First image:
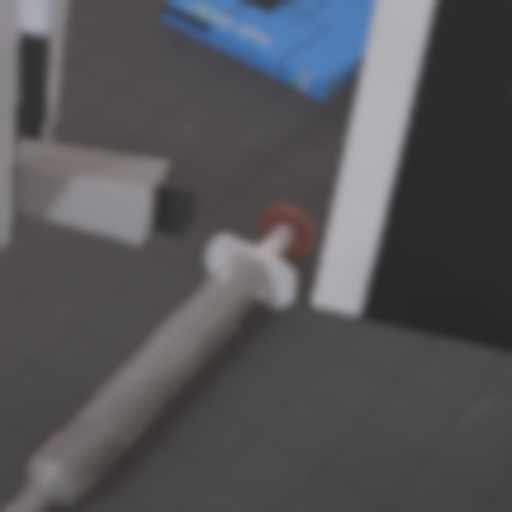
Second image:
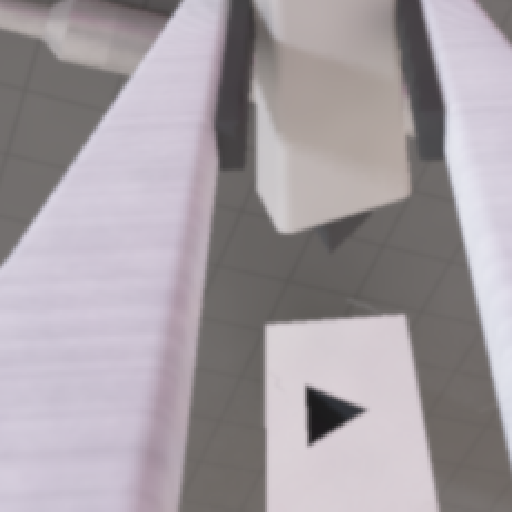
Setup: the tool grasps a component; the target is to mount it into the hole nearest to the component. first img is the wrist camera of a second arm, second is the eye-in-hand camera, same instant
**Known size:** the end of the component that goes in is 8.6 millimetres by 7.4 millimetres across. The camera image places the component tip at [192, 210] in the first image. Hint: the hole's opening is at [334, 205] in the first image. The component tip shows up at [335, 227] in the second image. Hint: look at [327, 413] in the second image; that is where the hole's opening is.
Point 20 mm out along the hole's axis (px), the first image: [213, 179]
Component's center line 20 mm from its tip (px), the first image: [76, 186]
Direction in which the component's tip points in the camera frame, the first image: [0.96, 0.21, -0.20]
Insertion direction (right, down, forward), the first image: [0.95, 0.21, -0.21]
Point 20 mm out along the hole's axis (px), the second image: [322, 301]
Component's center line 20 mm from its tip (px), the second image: [328, 96]
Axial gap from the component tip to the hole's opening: 22.9 mm
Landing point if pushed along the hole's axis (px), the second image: [339, 353]
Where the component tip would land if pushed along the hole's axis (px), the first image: [326, 239]
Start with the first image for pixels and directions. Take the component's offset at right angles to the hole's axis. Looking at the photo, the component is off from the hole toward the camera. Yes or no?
No
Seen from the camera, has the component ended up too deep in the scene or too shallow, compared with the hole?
Too deep
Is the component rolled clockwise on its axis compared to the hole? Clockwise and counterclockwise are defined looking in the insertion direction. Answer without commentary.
No
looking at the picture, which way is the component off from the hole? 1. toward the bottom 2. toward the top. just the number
1
